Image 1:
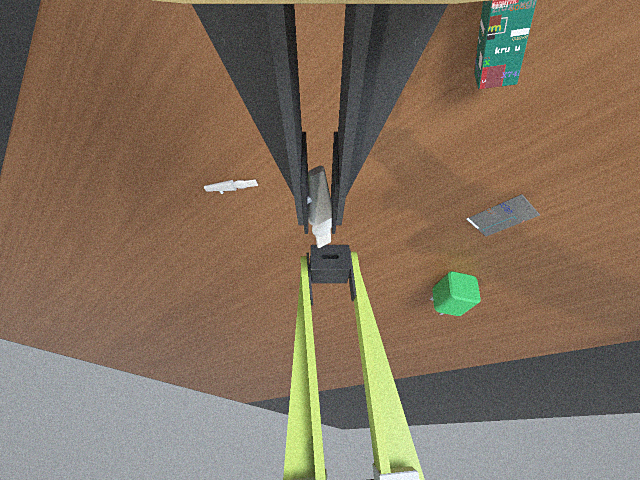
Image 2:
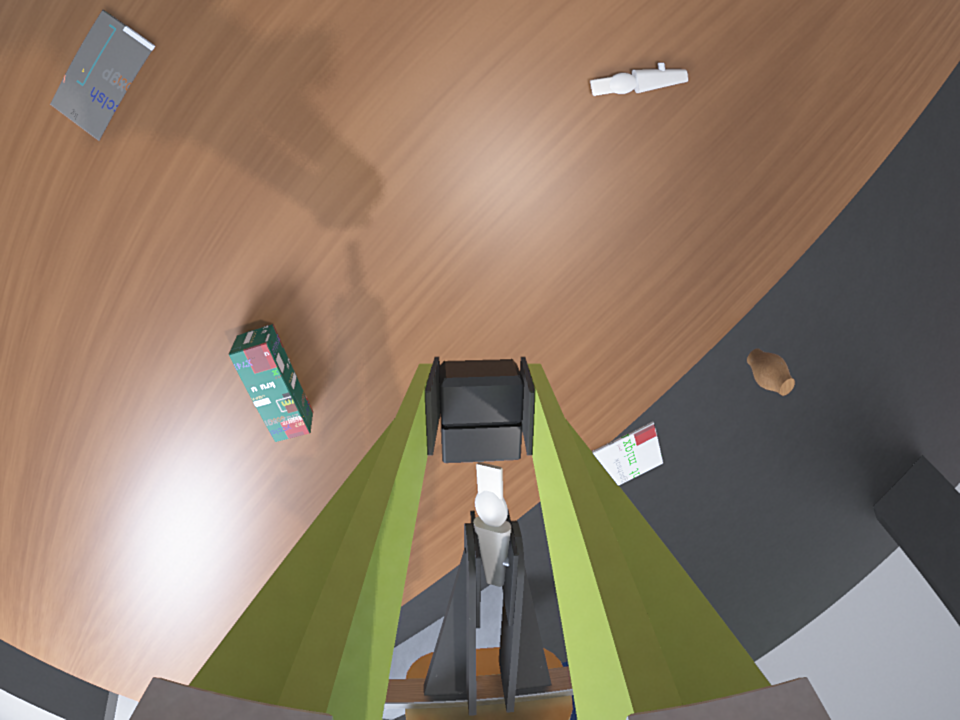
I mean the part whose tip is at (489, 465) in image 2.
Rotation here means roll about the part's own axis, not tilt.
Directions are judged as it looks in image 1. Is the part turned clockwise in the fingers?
No
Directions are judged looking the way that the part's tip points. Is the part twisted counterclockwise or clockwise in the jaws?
Counterclockwise
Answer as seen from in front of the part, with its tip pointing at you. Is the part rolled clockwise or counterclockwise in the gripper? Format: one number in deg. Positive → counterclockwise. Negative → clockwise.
-28.9
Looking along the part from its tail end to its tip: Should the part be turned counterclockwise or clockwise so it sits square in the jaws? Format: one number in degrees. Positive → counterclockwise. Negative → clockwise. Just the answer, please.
-28.9
